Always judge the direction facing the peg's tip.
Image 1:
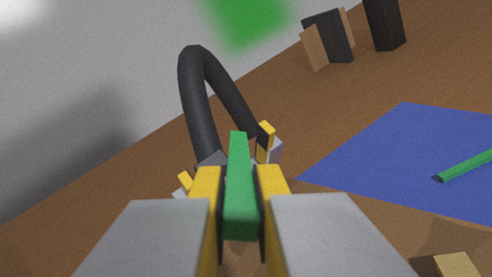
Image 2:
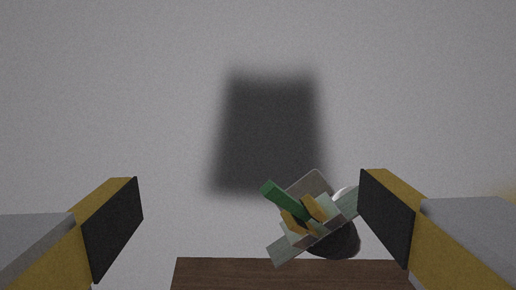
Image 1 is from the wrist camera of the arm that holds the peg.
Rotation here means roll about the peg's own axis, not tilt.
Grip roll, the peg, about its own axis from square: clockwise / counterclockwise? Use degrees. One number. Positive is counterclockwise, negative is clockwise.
9
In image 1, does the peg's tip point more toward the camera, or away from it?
away
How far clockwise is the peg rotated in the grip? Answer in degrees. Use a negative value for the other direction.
-9
